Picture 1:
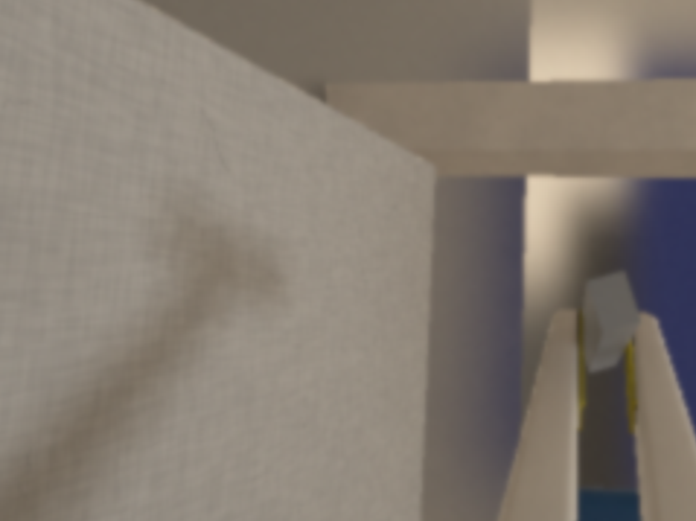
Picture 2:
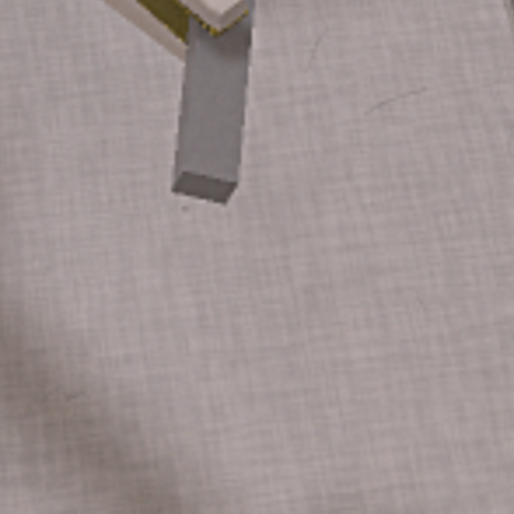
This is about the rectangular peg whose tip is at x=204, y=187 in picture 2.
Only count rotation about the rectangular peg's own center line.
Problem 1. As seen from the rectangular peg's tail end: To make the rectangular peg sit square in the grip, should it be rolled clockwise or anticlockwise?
clockwise
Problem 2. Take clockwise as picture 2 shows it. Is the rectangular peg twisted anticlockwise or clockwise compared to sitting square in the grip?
clockwise
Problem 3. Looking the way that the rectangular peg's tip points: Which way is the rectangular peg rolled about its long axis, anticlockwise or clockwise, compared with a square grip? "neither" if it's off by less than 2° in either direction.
anticlockwise
